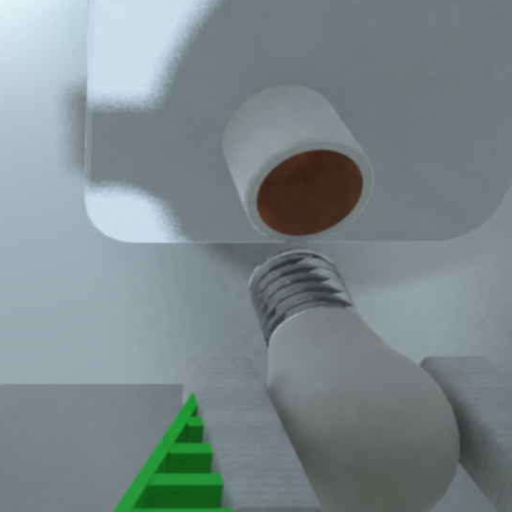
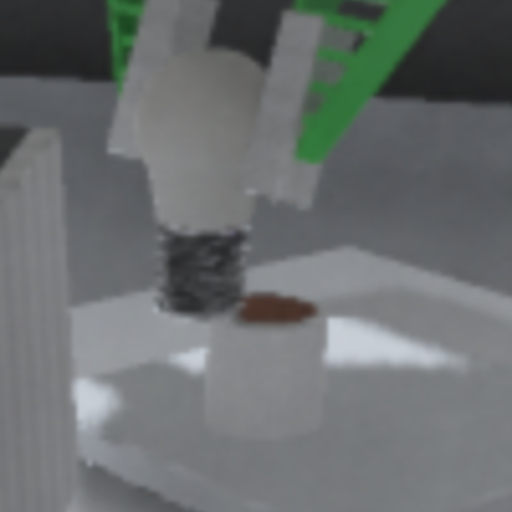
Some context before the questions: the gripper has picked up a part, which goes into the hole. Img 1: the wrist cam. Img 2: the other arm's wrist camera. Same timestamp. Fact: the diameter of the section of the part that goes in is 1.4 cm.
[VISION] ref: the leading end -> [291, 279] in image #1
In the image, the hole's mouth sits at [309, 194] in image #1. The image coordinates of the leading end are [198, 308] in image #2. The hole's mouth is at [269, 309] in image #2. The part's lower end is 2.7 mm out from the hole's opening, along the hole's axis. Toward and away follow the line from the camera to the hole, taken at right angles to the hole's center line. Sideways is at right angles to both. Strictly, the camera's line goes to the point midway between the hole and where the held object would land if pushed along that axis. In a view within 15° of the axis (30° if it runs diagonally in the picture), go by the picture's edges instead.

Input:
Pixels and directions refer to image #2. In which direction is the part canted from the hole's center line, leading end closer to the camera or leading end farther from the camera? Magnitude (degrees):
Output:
0°
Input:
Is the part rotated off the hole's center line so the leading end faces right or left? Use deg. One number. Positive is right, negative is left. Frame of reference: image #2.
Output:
0
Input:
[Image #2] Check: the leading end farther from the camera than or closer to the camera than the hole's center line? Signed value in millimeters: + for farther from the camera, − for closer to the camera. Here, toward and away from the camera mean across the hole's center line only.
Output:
-9.4
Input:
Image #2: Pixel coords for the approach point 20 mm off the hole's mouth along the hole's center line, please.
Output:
[276, 184]
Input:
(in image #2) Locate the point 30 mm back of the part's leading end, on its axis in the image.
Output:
[210, 113]
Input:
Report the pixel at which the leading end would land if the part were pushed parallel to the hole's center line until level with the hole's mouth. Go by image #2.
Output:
[197, 325]
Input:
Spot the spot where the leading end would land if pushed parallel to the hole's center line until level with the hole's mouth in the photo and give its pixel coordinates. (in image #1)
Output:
[287, 268]
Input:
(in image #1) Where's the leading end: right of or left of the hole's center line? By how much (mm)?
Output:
Left, 7.5 mm
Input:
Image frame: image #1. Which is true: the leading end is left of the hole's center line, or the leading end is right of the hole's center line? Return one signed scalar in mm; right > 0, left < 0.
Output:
-7.5
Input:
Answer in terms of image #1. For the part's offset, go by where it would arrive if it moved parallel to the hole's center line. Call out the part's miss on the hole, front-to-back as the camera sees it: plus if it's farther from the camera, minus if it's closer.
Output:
+12.2 mm
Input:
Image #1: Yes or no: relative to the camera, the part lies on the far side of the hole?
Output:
Yes
